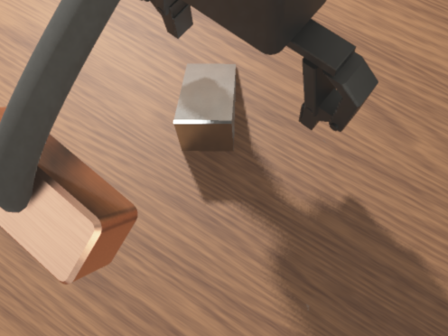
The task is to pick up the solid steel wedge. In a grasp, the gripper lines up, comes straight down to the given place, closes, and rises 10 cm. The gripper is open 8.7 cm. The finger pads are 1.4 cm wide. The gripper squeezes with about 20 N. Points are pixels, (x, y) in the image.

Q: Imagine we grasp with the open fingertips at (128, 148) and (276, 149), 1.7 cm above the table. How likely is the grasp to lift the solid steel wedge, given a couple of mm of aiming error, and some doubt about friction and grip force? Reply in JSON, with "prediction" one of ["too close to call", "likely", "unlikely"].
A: {"prediction": "too close to call"}
